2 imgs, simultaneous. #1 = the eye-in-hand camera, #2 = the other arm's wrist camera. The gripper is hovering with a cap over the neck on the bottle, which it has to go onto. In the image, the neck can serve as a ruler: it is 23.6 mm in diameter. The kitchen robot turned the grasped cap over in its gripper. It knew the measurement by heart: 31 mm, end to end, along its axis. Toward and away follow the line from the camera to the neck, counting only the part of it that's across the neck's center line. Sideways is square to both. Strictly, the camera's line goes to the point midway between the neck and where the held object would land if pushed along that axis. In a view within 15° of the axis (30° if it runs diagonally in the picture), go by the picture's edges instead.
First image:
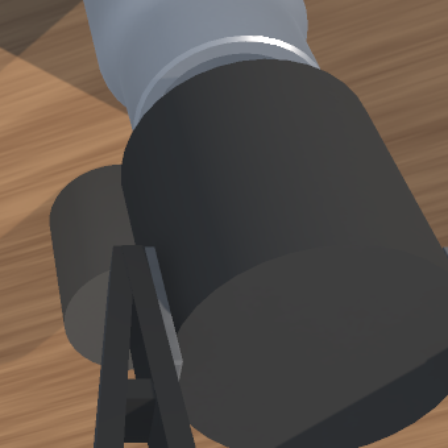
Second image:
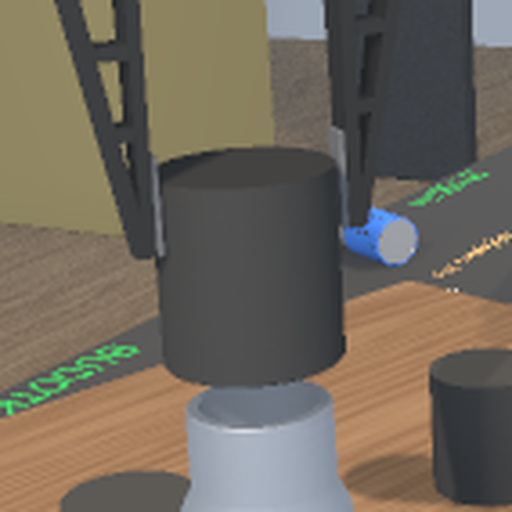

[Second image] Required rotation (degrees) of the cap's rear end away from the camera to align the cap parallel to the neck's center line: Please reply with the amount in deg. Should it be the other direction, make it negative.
0
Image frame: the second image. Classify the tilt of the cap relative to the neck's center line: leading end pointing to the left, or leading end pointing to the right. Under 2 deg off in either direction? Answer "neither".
neither
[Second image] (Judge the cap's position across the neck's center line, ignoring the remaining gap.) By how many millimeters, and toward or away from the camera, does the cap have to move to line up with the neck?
0.6 mm toward the camera.
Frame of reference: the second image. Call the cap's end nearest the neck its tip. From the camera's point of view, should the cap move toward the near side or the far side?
Toward the near side.
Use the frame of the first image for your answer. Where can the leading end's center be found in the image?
(245, 162)
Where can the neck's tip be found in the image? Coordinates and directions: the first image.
(232, 121)
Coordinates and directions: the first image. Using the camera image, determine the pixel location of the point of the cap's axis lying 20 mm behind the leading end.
(290, 281)
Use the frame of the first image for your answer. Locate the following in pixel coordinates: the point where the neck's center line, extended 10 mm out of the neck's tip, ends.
(251, 171)
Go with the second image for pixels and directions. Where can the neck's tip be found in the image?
(259, 402)
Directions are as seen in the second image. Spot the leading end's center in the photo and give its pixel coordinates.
(255, 356)
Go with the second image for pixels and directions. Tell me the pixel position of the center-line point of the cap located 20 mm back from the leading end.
(246, 234)
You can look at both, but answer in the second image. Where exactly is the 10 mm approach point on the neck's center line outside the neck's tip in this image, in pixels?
(255, 342)
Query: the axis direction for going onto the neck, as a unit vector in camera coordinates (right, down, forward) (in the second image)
[0.05, 0.97, 0.22]
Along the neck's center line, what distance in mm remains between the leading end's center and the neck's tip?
7.4 mm
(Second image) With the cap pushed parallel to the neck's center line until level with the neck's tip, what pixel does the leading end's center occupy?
(258, 400)
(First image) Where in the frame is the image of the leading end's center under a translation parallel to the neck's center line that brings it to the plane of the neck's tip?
(230, 125)
